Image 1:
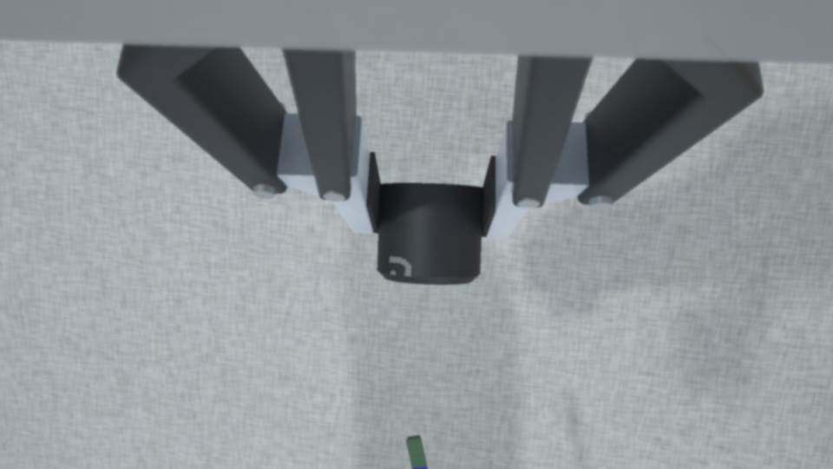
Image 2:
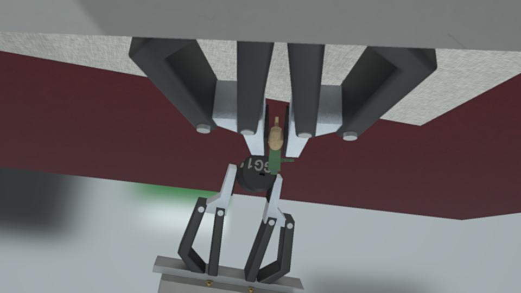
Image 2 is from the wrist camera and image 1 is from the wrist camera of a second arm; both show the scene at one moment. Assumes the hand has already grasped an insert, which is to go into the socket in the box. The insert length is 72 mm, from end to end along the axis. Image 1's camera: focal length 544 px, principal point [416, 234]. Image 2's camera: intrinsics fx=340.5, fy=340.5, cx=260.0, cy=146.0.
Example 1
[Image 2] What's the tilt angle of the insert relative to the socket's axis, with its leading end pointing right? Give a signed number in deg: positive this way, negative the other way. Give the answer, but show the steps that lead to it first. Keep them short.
Leading end at [273, 173]
50 mm back along its center line: [275, 146]
If it were straight, that would be at [297, 164]
The difference has a component of 20.5 px left
At about 2.05 px/mm, that's 20.5 / 2.05 = 10.0 mm
Its tail end leans asin(10.0 / 50) = 12° that way, so its leading end points right
So: +12
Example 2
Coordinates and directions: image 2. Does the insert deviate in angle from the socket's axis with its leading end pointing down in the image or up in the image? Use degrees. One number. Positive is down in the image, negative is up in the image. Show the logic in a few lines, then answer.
Leading end at [273, 173]
50 mm back along its center line: [275, 146]
If it were straight, that would be at [297, 164]
The difference has a component of 18.1 px up in the image
At about 2.09 px/mm, that's 18.1 / 2.09 = 8.7 mm
Its tail end leans asin(8.7 / 50) = 10° that way, so its leading end points down in the image
So: +10
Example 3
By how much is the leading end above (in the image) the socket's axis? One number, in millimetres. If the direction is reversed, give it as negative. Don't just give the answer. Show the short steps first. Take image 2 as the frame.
Leading end at [273, 173], socket at [262, 174]
Gap along the axis ≈ 42.5 mm
Pushed straight in, it lands at [261, 177]
Its miss has a component of 3.6 px down in the image
Scale that way ≈ 1.36 px/mm
Offset = 3.6 / 1.36 = 2.6 mm
So: -2.6
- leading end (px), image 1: [413, 437]
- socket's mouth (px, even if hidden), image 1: [419, 279]
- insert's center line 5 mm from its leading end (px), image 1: [417, 454]
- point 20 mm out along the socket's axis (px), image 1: [416, 352]
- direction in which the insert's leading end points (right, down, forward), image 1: [-0.20, -0.97, -0.16]
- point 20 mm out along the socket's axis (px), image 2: [267, 171]
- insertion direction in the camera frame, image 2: [-0.18, 0.16, 0.97]
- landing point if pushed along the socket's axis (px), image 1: [419, 280]
